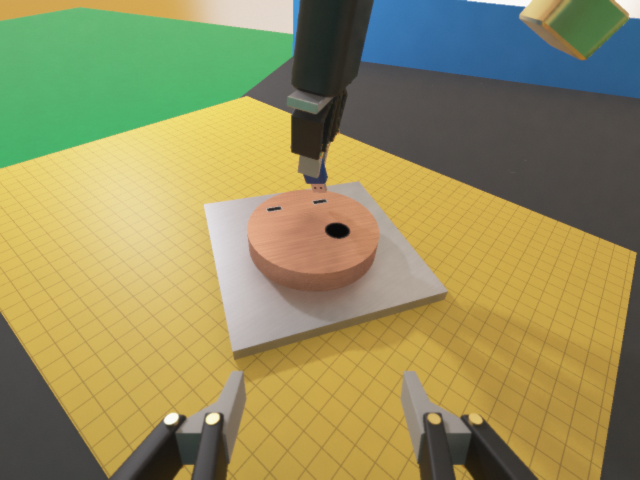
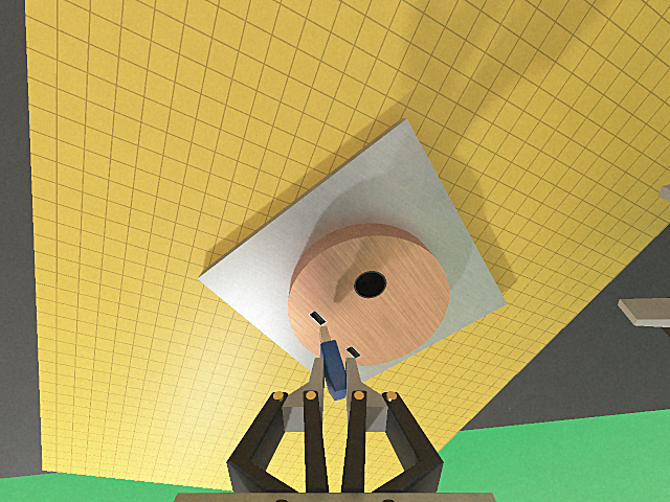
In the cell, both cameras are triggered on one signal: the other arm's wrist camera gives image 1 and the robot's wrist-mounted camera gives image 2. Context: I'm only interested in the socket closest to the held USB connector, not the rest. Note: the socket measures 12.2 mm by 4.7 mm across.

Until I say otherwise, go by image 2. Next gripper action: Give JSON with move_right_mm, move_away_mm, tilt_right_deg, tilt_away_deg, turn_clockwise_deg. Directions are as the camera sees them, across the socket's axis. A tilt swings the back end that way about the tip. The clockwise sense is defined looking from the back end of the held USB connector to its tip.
{"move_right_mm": -2.8, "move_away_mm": 0.4, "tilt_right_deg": -11, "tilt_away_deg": -14, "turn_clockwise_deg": -36}

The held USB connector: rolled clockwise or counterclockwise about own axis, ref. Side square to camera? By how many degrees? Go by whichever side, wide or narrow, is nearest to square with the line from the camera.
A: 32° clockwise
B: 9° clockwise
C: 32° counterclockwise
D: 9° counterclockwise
B

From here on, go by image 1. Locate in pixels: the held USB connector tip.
(320,191)

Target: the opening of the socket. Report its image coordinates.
(319,201)

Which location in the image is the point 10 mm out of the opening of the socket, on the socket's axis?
(320,192)

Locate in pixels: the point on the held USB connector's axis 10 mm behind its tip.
(317,182)

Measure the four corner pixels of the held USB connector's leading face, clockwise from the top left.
(314,189), (327,189), (326,193), (313,192)

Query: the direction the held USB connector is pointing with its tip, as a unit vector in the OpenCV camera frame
[0.22, 0.66, 0.72]

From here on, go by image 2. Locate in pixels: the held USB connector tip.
(322,331)

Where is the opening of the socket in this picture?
(317,318)

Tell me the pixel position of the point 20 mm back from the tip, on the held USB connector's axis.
(331,361)

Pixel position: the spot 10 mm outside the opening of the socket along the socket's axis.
(318,328)

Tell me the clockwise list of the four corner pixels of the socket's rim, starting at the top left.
(309,314), (315,310), (326,321), (320,325)

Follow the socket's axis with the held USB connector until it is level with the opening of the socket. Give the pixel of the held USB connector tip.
(322,317)

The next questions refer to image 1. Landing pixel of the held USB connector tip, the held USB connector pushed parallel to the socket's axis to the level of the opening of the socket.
(319,203)
